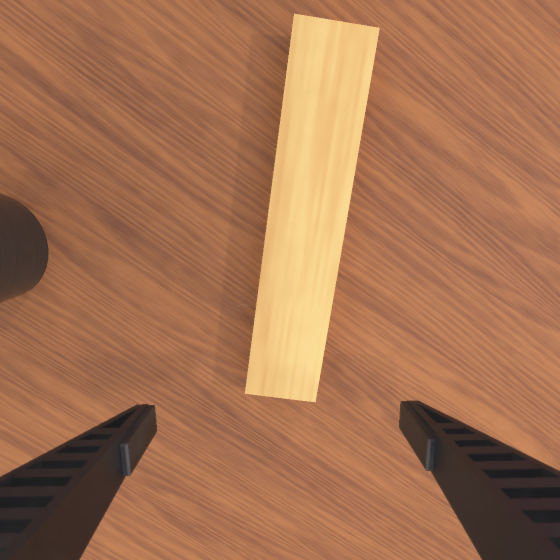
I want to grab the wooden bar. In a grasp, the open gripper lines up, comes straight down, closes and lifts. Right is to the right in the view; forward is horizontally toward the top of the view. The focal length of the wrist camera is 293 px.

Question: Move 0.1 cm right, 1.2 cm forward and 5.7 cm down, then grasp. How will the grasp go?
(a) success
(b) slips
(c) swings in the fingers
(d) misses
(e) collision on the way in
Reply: a

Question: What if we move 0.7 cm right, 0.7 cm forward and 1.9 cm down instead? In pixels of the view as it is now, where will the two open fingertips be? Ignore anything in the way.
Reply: (193, 370) and (398, 367)

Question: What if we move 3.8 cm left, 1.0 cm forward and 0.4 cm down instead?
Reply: (46, 385) and (284, 382)
